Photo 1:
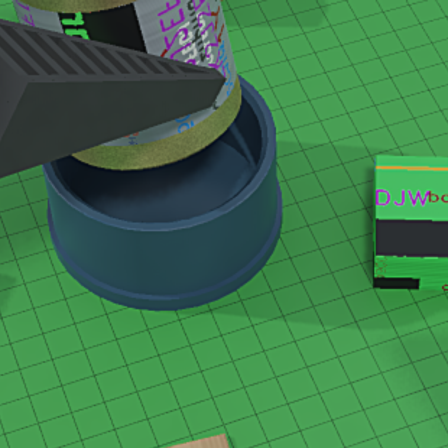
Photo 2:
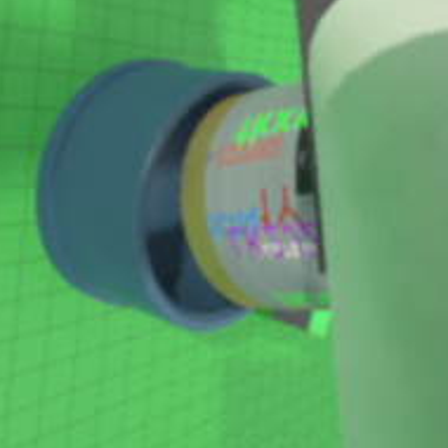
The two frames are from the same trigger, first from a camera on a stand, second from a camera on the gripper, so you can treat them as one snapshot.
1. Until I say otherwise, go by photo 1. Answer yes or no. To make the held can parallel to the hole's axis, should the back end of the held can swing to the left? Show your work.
Leading end at (150, 115)
30 mm back along its center line: (129, 42)
If it were straight, that would be at (144, 53)
The difference has a component of 13.0 px to the left
At about 3.04 px/mm, that's 13.0 / 3.04 = 4.3 mm
Its back end leans asin(4.3 / 30) = 8° that way, so its leading end points to the right
So: no

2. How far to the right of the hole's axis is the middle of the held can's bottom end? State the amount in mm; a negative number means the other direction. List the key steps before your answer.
Leading end at (150, 115), hole at (158, 137)
Gap along the axis ≈ 9.5 mm
Pushed straight in, it lands at (153, 133)
Its miss has a component of 4.7 px to the left
Scale that way ≈ 2.87 px/mm
Offset = 4.7 / 2.87 = 1.6 mm
So: -1.6

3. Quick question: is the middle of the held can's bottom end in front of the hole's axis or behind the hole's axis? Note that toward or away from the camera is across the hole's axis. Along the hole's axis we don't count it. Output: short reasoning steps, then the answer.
Photo 1: leading end at (150, 115), hole at (158, 137)
Photo 2: leading end at (257, 198), hole at (236, 200)
Let g be the gap along the axis, d the offset away from photo 1's camera, and s the offset to the right in photo 1
s ≈ -1.7 mm
In photo 1 it looks 7.9 mm out along the axis: 0.67 g + 0.75 d = 7.9
In photo 2 it looks -2.1 mm across the axis (down is positive): -1.0 d + 0.02 s = -2.1
Solving: g = 9.5 mm, d = 2.1 mm
So: behind

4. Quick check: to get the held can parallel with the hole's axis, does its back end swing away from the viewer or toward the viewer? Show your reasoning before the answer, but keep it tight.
If it were straight, the held can would be seen about 43° from end-on
It's seen about 56° from end-on
Its back end leans 56 - 43 = 13° away from the viewer, so its leading end points toward the viewer
So: toward
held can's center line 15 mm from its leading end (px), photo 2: (294, 194)
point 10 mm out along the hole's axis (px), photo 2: (260, 205)
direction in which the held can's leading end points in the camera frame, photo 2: [-0.74, 0.17, 0.64]
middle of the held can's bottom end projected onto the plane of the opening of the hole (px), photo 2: (234, 192)

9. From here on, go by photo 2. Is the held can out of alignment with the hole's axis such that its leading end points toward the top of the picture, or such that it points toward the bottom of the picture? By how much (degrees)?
down, 13°

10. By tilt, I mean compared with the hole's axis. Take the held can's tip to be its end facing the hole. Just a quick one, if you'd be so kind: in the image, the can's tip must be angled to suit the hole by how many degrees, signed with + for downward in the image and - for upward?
-13°
